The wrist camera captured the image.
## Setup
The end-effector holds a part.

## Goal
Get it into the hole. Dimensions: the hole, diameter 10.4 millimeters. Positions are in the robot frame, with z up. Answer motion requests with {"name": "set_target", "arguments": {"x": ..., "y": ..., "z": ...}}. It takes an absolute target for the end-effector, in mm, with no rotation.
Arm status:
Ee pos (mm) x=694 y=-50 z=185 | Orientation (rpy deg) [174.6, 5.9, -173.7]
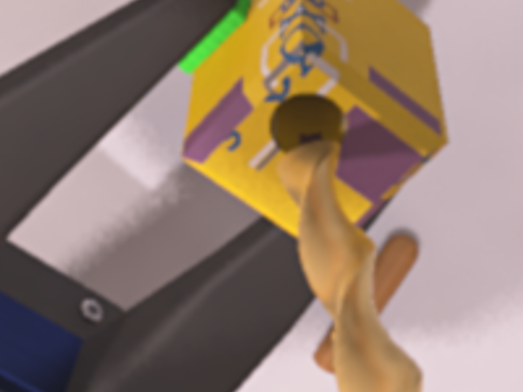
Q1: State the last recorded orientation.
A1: [174.6, 5.9, -173.7]
